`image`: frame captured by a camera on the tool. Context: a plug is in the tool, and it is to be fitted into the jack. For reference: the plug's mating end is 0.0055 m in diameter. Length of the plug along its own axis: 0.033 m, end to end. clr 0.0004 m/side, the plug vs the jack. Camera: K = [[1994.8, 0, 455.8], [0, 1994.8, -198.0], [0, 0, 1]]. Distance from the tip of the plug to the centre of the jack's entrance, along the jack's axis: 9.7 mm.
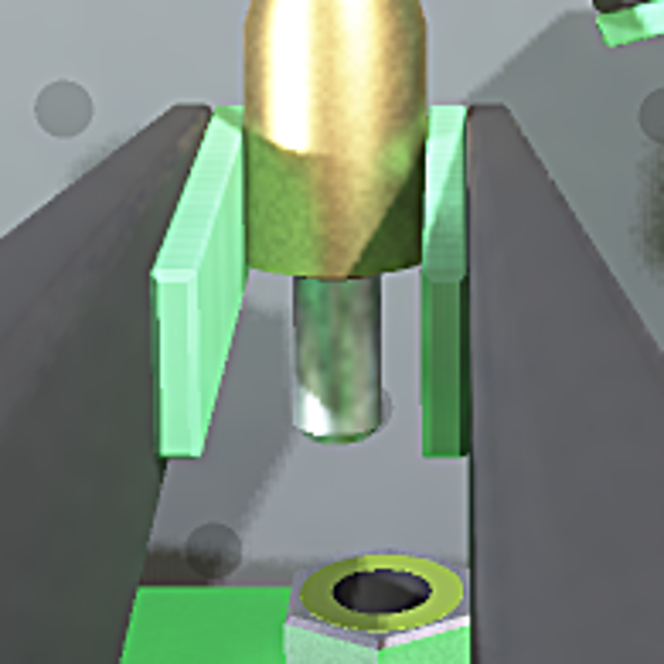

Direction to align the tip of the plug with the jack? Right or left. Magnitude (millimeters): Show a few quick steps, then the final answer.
Tip at (338, 435), jack at (382, 591)
Gap along the axis ≈ 9.7 mm
Pushed straight in, it lands at (339, 586)
Its miss has a component of 42.2 px left
Scale that way ≈ 16.0 px/mm
Offset = 42.2 / 16.0 = 2.6 mm
Answer: 2.6 mm right
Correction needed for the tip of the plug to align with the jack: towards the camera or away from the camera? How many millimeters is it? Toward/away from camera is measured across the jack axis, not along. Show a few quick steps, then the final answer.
Tip at (338, 435), jack at (382, 591)
Gap along the axis ≈ 9.7 mm
Pushed straight in, it lands at (339, 586)
Its miss has a component of 6.7 px away from the camera
Scale that way ≈ 7.38 px/mm
Offset = 6.7 / 7.38 = 0.9 mm
Answer: 0.9 mm towards
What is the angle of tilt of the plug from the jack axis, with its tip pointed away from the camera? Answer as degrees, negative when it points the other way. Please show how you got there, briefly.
If it were straight, the plug would be seen about 68° from end-on
It's seen about 74° from end-on
Its rear end leans 74 - 68 = 6° away from the camera, so its tip points towards the camera
Answer: -6
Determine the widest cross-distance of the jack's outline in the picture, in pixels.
100
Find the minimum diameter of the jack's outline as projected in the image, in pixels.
46
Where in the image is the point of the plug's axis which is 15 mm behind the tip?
(336, 194)
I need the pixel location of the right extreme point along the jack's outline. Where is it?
(431, 590)
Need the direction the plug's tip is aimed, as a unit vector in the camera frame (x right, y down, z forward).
[0.01, 1.00, -0.03]
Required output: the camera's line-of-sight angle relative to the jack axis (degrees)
64
